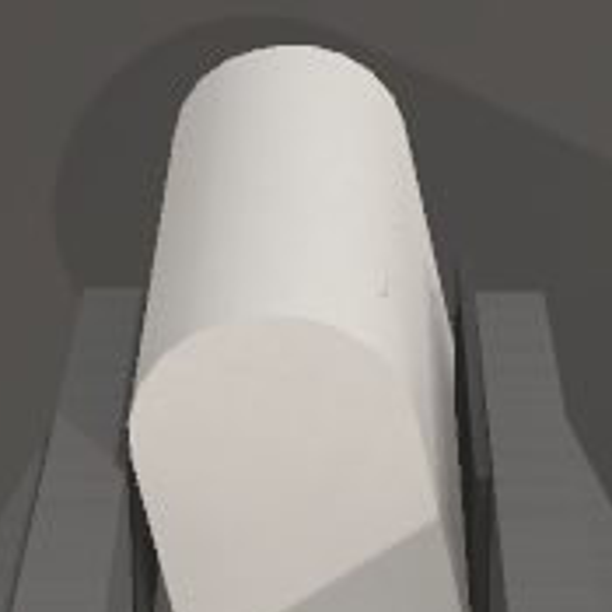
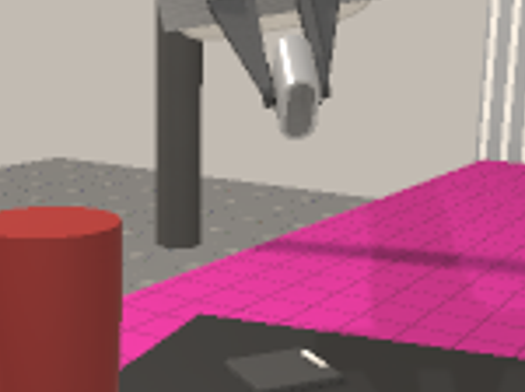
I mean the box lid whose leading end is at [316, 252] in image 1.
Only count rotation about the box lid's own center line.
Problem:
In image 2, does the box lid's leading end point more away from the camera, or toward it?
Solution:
Toward
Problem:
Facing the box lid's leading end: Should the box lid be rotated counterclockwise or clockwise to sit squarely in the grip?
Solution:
Counterclockwise
